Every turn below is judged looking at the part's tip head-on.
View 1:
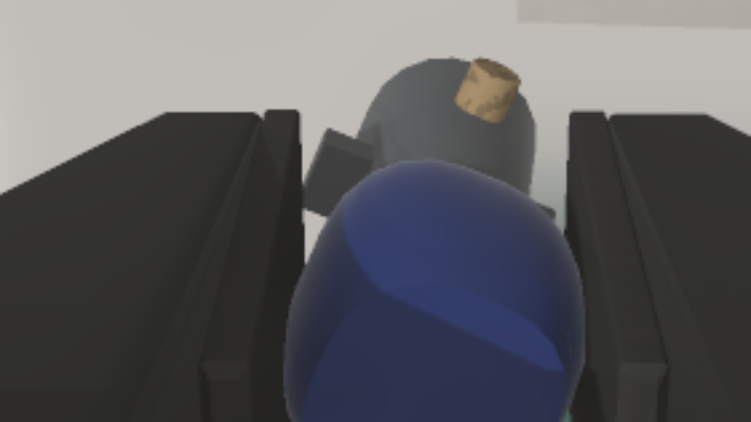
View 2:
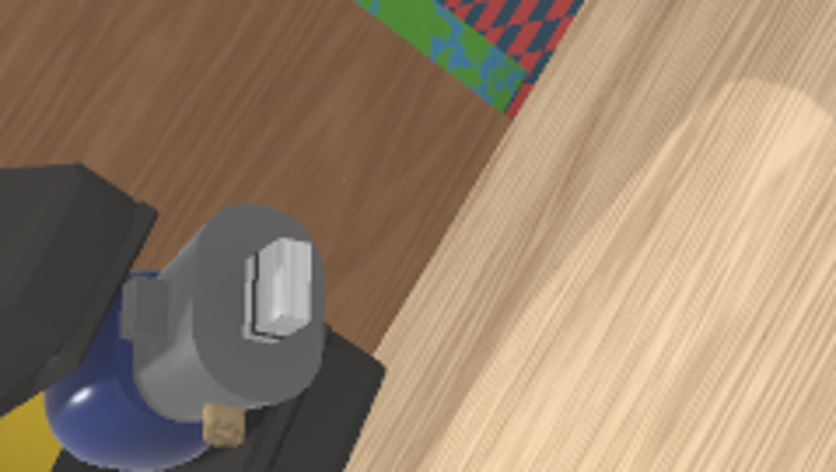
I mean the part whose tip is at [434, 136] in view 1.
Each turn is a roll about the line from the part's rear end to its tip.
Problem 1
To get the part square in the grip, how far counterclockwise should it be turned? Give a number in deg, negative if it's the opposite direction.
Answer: -23
